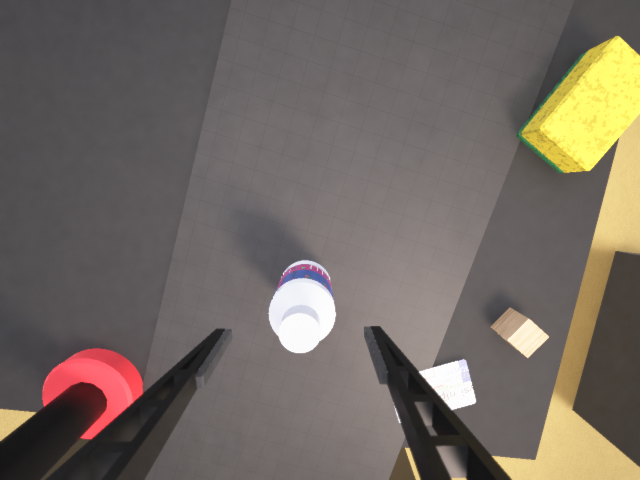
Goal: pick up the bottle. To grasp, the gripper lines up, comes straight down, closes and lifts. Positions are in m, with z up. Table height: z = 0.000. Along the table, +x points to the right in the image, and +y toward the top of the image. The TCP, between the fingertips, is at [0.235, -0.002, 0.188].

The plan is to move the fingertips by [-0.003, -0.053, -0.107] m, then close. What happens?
It slips out of the fingers as they lift.

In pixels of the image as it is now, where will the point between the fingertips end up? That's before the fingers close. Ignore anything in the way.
[304, 333]

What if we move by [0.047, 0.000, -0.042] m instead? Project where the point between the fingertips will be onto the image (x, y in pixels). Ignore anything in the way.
[394, 294]

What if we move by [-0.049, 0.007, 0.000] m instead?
[164, 315]

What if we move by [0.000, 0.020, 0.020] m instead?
[293, 299]

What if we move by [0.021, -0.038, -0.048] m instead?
[342, 357]

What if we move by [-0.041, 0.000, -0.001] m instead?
[188, 332]

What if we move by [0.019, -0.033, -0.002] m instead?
[346, 407]

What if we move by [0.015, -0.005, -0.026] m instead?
[334, 317]

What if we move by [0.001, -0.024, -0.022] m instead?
[303, 360]
